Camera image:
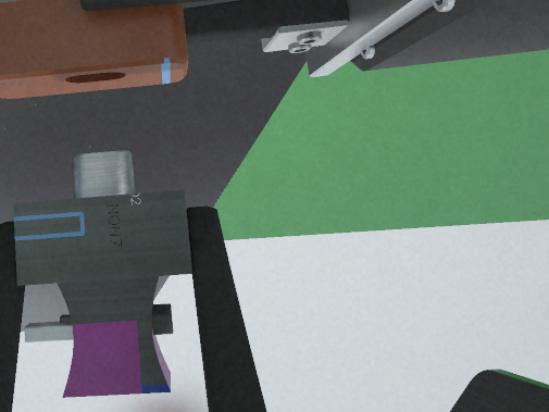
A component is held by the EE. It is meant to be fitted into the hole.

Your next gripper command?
It's lined up and straight, so guide it straight in.
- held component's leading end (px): (101, 153)
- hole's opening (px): (95, 77)
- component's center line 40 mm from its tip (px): (116, 357)
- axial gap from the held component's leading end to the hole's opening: 16 mm
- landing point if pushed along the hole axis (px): (95, 77)
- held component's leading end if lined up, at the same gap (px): (101, 153)
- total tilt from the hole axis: 0°
